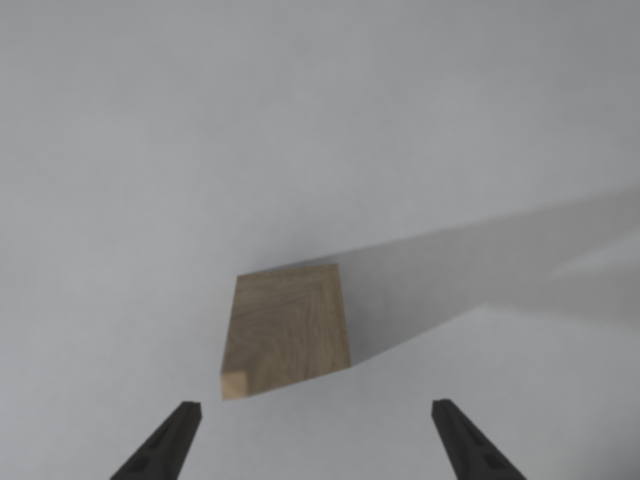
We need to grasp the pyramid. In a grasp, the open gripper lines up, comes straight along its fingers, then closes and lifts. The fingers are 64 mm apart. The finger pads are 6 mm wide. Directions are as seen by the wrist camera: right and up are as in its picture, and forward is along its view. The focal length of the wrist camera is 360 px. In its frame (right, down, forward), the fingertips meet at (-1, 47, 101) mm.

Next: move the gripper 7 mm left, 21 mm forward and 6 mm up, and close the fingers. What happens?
It's held firmly, and lifts cleanly.

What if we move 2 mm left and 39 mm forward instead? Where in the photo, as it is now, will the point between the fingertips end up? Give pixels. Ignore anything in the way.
(313, 361)

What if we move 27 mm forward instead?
(317, 372)

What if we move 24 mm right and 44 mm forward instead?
(377, 356)

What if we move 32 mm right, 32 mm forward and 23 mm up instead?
(404, 303)

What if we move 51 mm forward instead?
(318, 351)

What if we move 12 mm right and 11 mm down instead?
(360, 448)
